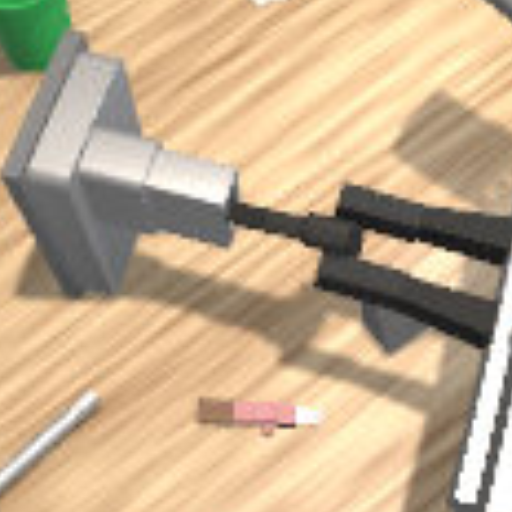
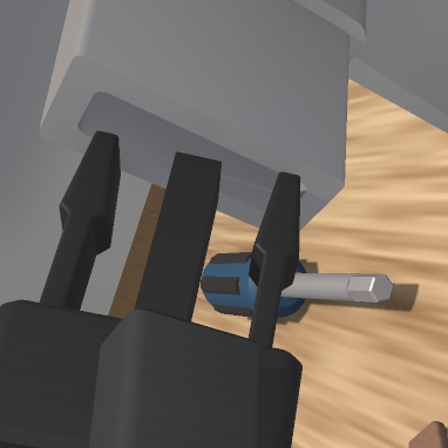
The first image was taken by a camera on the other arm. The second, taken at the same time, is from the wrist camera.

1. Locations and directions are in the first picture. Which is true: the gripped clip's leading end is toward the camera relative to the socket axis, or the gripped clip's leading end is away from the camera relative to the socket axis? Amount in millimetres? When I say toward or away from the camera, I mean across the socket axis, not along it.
0 mm
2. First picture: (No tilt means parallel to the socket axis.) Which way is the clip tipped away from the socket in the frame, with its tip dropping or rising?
dropping
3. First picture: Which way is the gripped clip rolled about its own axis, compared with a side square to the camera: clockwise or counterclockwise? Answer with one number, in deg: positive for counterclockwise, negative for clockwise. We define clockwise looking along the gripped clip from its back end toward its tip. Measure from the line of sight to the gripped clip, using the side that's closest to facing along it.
-2
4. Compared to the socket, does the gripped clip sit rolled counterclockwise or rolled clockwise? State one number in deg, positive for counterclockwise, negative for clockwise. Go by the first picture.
23
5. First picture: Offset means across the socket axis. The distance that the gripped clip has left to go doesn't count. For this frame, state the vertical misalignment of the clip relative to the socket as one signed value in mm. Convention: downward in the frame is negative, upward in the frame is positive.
-1 mm
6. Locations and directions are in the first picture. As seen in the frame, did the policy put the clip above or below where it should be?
Below
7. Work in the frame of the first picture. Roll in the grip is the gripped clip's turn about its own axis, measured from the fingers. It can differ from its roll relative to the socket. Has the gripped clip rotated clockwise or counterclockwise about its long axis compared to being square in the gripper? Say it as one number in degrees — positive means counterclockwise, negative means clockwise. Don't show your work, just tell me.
23
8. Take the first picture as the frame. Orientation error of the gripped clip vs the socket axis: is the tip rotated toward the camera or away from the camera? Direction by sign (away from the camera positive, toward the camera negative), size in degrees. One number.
5
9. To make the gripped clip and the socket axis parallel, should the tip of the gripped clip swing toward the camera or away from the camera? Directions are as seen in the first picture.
Toward
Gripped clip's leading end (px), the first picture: (236, 214)
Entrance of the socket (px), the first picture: (233, 210)
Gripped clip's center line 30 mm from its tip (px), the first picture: (335, 236)
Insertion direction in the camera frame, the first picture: [-0.96, -0.26, 0.12]
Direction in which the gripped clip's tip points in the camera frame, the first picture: [-0.95, -0.23, 0.20]
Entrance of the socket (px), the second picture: (197, 159)
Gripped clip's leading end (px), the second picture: (198, 174)
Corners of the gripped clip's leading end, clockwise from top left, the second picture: (95, 129), (301, 175), (292, 214), (98, 173)
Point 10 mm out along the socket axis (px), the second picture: (187, 233)
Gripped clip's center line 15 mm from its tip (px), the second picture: (171, 283)
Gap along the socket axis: 1 mm
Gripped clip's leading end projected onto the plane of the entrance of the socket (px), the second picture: (199, 166)
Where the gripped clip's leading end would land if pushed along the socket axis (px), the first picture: (232, 213)
